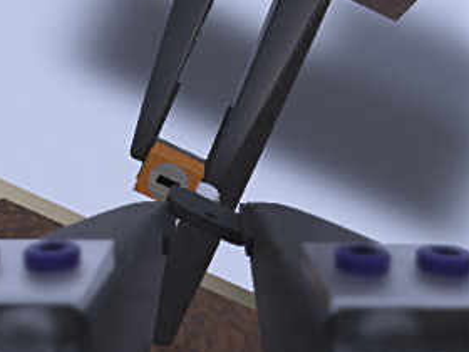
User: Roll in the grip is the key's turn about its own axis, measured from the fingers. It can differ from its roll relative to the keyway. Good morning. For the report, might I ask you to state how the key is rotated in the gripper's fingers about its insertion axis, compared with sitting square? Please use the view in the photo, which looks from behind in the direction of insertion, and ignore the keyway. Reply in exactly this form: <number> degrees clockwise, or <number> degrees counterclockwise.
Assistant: 25 degrees clockwise

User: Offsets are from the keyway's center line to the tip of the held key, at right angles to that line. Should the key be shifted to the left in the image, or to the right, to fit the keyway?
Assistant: It should be shifted to the left.

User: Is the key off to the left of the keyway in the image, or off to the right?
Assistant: It's off to the right.
